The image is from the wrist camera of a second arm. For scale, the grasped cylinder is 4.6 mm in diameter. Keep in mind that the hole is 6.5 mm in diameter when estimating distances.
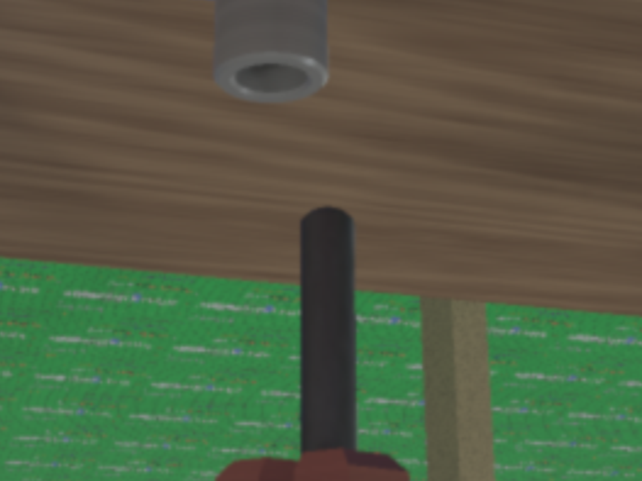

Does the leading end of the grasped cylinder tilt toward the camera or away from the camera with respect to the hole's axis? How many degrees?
7° away
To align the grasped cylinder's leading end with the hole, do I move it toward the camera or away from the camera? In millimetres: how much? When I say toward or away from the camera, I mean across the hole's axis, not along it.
2.8 mm away
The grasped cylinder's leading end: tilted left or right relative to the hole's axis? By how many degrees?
0°
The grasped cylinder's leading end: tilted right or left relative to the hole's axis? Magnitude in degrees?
0°
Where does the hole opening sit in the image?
[270, 81]
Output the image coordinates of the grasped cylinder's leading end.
[327, 215]
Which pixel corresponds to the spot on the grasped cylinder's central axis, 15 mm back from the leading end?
[328, 380]
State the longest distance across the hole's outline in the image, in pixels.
72
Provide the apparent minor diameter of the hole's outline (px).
31
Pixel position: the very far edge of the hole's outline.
[271, 96]
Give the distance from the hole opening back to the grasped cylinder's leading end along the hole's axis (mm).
13.6
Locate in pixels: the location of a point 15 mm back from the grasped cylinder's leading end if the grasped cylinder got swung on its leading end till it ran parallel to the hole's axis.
[328, 386]
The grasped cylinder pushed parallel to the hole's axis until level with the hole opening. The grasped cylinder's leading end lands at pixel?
[326, 67]
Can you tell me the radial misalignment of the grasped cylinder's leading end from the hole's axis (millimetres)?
5.6
